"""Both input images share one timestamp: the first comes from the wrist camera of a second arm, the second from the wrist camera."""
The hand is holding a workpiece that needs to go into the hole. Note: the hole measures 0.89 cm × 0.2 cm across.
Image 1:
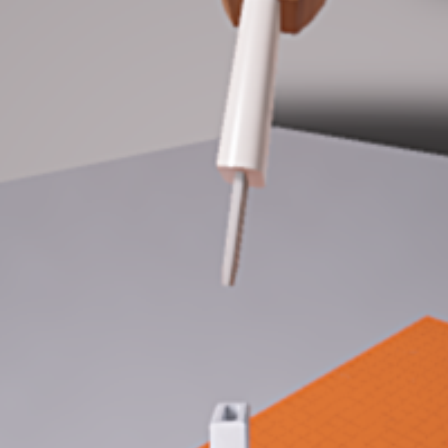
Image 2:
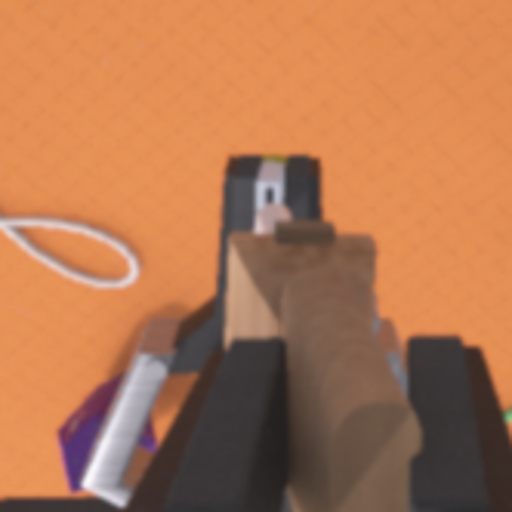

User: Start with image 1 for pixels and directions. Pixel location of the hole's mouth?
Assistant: (230, 412)
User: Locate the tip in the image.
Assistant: (228, 285)
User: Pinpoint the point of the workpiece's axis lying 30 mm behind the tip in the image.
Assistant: (258, 48)
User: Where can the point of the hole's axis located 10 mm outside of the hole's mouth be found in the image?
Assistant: (229, 334)
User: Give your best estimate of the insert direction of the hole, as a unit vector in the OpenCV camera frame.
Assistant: [0.01, 0.99, 0.10]
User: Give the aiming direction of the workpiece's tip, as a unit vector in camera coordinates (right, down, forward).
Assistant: [-0.13, 0.99, 0.04]
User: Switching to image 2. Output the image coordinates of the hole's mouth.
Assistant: (269, 209)
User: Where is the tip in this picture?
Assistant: (264, 228)
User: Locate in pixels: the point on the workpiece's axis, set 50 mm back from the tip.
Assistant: (301, 331)
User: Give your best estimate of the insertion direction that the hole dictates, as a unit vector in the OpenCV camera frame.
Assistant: [-0.10, -0.17, 0.98]
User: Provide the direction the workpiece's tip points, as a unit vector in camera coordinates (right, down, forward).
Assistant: [-0.25, -0.12, 0.96]
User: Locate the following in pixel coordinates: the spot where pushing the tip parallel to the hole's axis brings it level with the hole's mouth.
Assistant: (268, 202)
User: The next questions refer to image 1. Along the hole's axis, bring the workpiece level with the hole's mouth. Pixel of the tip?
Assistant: (231, 409)
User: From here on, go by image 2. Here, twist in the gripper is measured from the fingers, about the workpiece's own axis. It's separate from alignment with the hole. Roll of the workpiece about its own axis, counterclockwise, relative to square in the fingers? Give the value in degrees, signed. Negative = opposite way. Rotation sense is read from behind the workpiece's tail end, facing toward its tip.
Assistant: -4
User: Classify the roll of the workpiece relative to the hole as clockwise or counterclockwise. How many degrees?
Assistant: Clockwise, 2°
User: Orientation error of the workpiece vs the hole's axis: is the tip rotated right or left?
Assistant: Left
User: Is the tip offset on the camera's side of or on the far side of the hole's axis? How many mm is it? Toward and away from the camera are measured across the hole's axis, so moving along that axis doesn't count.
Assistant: Camera's side, 1 mm
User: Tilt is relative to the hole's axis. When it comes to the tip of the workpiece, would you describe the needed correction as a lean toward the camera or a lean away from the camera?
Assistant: Toward
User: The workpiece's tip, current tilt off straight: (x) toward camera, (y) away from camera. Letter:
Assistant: y
